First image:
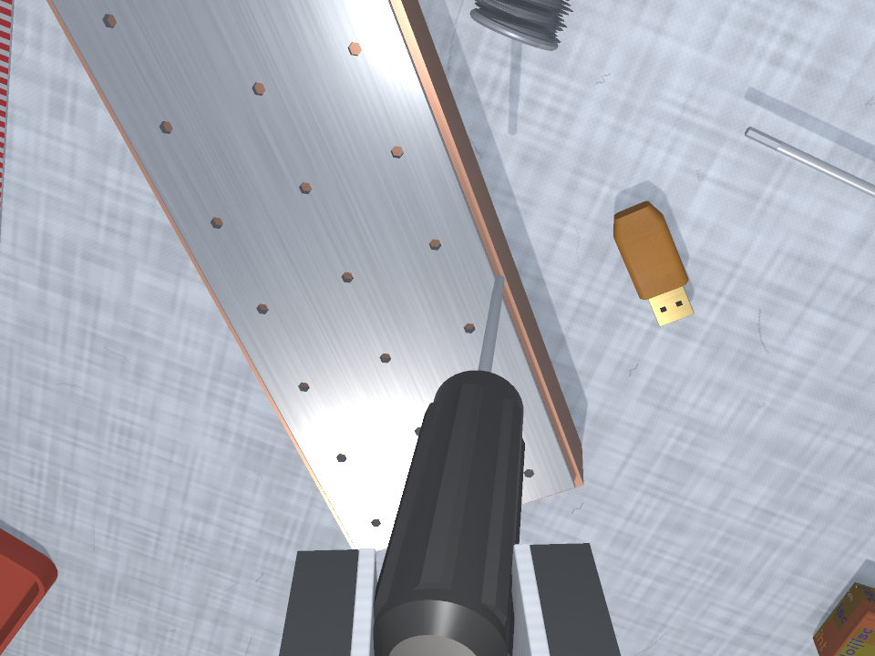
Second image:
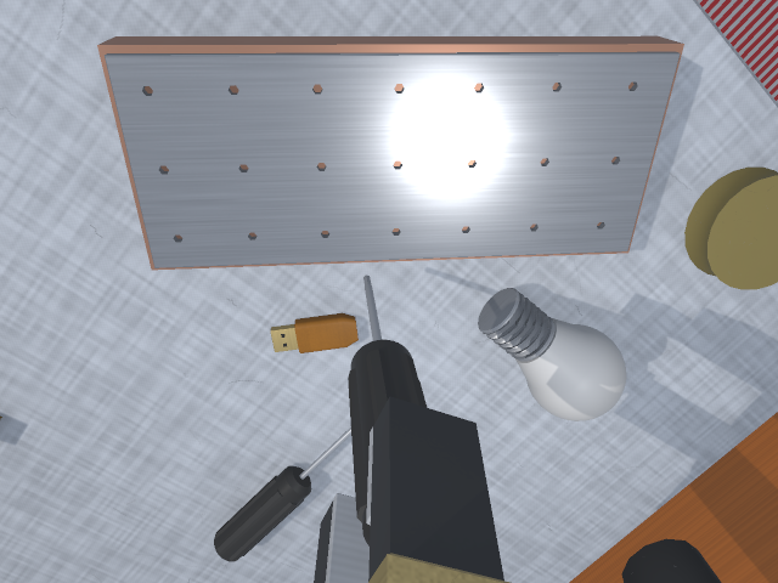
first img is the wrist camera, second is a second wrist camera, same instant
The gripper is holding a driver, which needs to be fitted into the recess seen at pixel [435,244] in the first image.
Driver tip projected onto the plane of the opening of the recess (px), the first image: [497, 266]
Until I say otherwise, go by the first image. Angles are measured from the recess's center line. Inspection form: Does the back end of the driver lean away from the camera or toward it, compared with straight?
The back end leans 2° away from the camera.
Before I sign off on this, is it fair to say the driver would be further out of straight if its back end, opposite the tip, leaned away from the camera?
Yes
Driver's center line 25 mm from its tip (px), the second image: [371, 303]
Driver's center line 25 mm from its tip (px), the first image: [493, 316]
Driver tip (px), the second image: [366, 278]
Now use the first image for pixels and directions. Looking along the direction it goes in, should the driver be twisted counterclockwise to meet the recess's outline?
Yes.
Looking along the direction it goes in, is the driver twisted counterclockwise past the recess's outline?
No.
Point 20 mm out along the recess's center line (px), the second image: [401, 254]
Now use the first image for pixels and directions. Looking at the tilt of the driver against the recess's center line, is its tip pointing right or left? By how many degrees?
8 degrees right
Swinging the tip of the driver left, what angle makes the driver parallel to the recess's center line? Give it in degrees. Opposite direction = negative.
8
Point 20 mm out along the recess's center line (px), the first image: [434, 267]
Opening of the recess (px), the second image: [396, 232]
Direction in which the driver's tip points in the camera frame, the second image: [-0.10, -0.40, 0.91]
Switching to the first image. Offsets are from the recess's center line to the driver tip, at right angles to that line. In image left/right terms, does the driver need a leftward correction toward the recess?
Yes
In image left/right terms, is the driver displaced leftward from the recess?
No
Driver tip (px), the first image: [499, 278]
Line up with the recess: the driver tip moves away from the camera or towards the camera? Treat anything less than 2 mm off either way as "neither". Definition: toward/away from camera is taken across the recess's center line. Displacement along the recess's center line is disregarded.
Towards
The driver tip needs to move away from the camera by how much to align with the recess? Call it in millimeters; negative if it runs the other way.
-8.6
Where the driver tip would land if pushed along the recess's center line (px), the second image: [365, 264]
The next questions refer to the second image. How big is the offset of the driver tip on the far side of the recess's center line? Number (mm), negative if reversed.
12.7
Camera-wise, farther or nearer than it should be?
Farther
